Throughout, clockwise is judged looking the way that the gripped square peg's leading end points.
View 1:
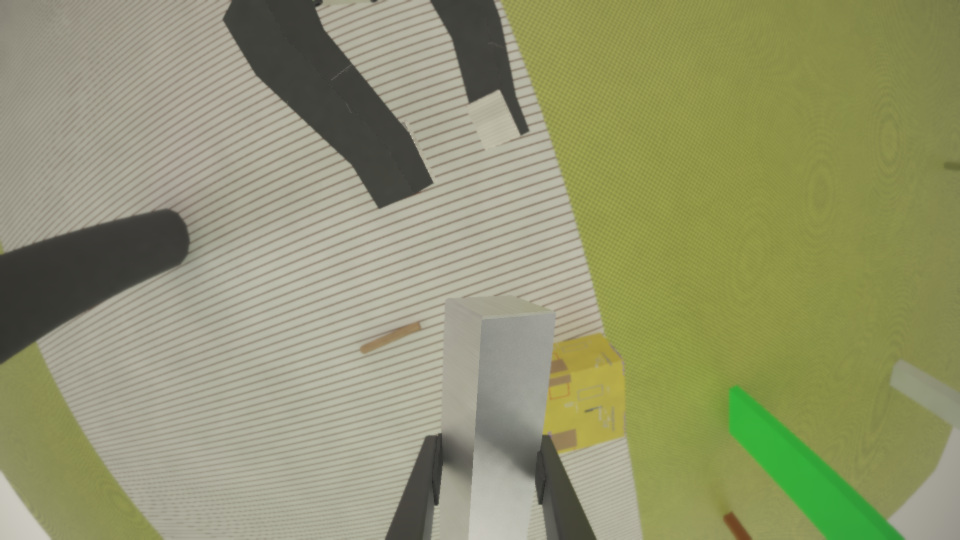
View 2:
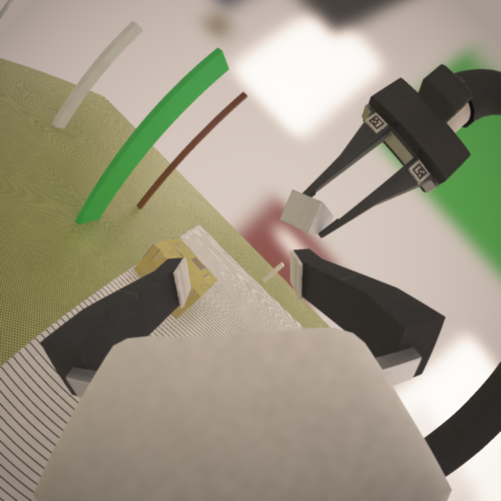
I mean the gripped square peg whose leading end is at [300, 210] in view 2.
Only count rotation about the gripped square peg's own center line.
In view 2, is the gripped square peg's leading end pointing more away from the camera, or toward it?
Toward
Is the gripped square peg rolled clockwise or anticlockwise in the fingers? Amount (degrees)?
28° clockwise
